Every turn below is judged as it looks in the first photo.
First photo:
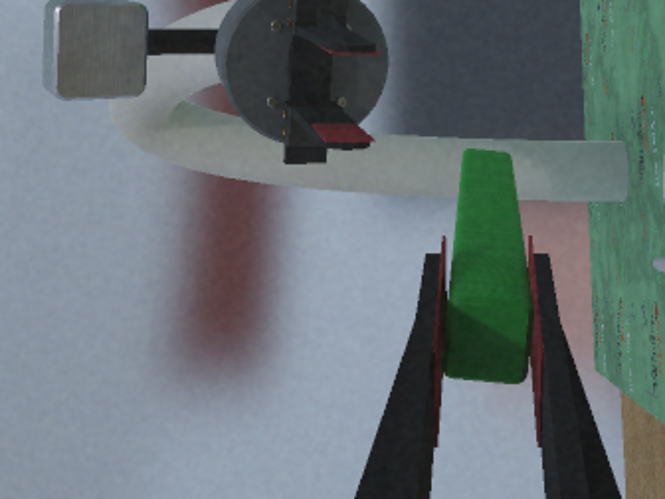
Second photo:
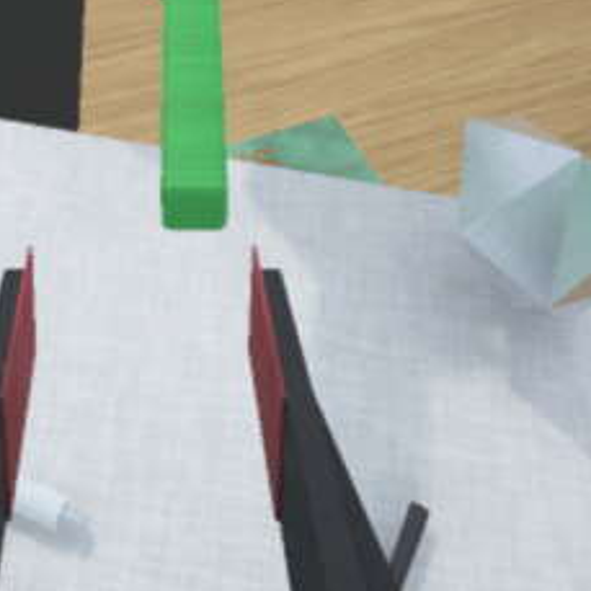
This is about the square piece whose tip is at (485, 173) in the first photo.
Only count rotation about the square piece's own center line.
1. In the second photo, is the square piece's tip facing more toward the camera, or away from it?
toward
